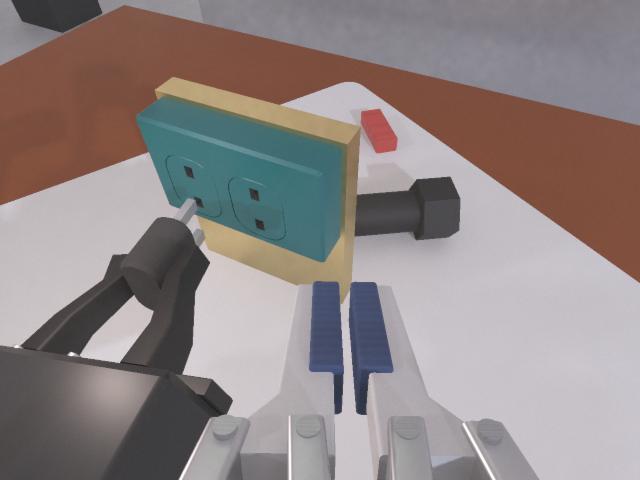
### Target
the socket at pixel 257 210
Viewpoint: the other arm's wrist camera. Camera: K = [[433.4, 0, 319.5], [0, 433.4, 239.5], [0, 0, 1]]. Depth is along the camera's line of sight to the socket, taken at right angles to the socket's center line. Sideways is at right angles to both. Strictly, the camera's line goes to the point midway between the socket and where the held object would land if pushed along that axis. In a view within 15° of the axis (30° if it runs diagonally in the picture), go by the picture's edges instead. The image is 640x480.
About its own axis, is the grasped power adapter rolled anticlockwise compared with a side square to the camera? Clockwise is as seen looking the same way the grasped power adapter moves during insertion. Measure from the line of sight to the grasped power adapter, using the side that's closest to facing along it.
Yes
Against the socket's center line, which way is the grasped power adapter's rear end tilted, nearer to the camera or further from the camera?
Nearer
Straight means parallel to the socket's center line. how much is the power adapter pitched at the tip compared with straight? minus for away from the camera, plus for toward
-5.7°
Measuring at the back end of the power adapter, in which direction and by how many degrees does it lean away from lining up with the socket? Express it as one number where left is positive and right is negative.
-6.7°
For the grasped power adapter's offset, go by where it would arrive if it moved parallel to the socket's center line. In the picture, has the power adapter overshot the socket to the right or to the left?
It has overshot to the left.
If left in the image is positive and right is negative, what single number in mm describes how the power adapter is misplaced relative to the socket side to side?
+19.9 mm
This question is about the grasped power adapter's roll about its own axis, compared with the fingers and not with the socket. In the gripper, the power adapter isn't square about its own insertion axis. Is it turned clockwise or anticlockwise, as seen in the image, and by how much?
clockwise, 23.1°
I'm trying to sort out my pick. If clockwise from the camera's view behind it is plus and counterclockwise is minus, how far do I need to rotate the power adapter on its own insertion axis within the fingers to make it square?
-23.1°
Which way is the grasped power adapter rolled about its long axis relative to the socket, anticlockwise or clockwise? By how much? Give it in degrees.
Clockwise, 2.3°
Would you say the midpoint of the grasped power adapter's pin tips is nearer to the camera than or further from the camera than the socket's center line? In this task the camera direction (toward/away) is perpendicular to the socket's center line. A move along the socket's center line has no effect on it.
Further
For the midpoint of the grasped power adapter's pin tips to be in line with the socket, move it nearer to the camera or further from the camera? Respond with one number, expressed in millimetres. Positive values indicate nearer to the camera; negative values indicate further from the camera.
14.6
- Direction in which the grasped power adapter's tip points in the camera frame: [0.30, -0.72, 0.63]
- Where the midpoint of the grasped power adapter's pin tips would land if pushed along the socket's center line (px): (218, 196)
